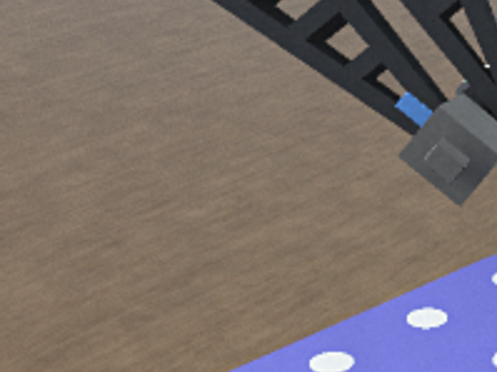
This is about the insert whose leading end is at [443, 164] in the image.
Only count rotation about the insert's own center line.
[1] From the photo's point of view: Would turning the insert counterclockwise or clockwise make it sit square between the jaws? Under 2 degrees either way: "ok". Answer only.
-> clockwise
